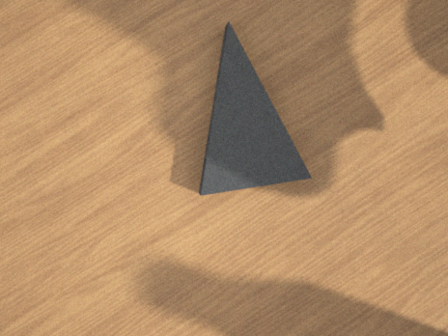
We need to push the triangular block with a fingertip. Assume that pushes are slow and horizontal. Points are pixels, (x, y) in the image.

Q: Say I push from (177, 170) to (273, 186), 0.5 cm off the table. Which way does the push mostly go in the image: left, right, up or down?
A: right

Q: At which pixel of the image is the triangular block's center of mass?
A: (244, 131)

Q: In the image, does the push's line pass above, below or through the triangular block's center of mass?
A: Below it

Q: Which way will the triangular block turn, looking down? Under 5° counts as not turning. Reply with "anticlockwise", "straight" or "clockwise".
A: anticlockwise
